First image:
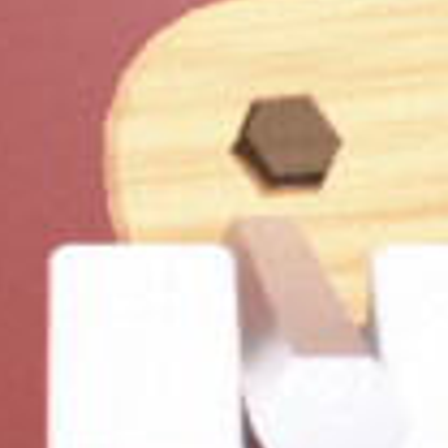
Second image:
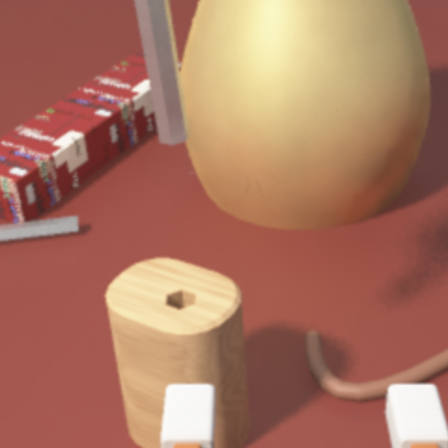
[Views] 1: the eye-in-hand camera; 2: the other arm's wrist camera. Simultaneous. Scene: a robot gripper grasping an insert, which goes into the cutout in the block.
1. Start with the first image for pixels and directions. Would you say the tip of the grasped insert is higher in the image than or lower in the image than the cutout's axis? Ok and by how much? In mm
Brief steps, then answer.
Tip at (263, 265), cutout at (285, 147)
Gap along the axis ≈ 43.4 mm
Pushed straight in, it lands at (291, 205)
Its miss has a component of 57.6 px down in the image
Scale that way ≈ 13.33 px/mm
Offset = 57.6 / 13.33 = 4.3 mm
=> lower, 4.3 mm

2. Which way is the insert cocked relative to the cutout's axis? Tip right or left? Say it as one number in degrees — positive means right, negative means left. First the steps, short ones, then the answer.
Tip at (263, 265)
50 mm back along its center line: (319, 394)
If it were straight, that would be at (213, 373)
The difference has a component of 105.1 px right
At about 20.7 px/mm, that's 105.1 / 20.7 = 5.1 mm
Its tail end leans asin(5.1 / 50) = 6° that way, so its tip points left
=> -6

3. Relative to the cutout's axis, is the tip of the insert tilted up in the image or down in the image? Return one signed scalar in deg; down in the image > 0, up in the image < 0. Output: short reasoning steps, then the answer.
Tip at (263, 265)
50 mm back along its center line: (319, 394)
If it were straight, that would be at (213, 373)
The difference has a component of 20.5 px down in the image
At about 20.81 px/mm, that's 20.5 / 20.81 = 1.0 mm
Its tail end leans asin(1.0 / 50) = 1° that way, so its tip points up in the image
=> -1
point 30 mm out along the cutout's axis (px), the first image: (266, 179)
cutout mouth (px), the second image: (180, 298)
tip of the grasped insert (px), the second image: (175, 138)
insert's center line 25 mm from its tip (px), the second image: (156, 31)
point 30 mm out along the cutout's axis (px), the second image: (169, 197)
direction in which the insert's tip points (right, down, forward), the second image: [0.12, 0.85, 0.51]
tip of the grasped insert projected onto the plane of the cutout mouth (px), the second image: (190, 289)

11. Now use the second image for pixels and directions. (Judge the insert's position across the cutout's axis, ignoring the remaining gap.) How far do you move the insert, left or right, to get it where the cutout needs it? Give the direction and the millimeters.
2.7 mm left

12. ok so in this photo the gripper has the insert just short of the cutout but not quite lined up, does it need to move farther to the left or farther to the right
farther to the left
